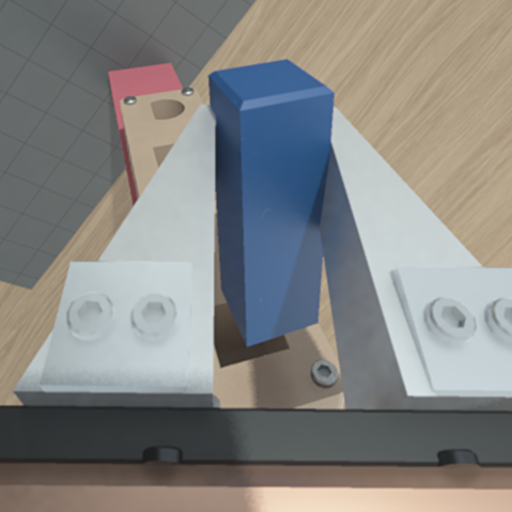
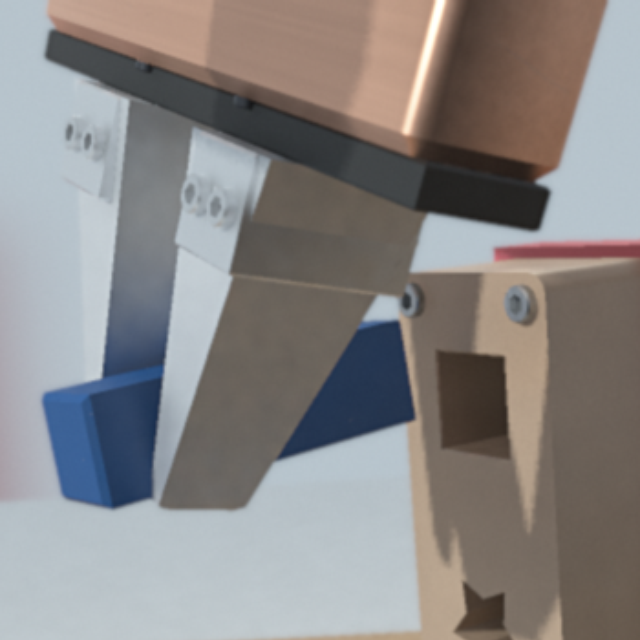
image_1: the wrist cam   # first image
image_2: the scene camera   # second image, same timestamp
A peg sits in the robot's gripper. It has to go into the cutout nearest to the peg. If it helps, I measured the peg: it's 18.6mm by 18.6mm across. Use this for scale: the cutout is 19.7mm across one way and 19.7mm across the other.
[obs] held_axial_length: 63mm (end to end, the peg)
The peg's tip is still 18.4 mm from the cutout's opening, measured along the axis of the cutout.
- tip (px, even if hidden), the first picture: (267, 308)
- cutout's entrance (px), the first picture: (244, 326)
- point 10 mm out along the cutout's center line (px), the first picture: (243, 304)
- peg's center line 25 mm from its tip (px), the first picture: (267, 232)
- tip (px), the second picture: (381, 368)
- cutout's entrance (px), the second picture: (471, 404)
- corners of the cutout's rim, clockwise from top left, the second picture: (436, 351), (503, 356), (509, 460), (442, 449)
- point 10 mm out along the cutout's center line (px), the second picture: (431, 412)
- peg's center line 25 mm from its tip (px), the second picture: (269, 398)
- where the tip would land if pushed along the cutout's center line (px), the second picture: (457, 355)
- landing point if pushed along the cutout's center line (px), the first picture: (266, 352)

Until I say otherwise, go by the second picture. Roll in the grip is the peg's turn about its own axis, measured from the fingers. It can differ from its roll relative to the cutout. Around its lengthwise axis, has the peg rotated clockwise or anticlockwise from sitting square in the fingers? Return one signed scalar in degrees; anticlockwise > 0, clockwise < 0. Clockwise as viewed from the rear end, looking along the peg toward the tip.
+18

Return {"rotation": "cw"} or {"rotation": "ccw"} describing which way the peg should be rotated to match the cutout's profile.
{"rotation": "cw"}

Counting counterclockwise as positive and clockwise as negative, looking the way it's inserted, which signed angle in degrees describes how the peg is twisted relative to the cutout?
3°

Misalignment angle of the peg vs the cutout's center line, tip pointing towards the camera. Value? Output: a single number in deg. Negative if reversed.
+1

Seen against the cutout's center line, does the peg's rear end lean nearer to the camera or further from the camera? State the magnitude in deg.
1 degree further

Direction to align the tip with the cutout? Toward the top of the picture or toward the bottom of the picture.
down

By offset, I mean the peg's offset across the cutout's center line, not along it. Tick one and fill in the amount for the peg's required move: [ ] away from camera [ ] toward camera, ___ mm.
Toward camera, 1.5 mm

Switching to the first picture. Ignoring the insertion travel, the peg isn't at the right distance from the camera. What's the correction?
Move it farther from the camera.

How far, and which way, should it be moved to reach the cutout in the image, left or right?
6.3 mm left

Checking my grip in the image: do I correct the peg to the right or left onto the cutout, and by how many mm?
Left, 6.3 mm
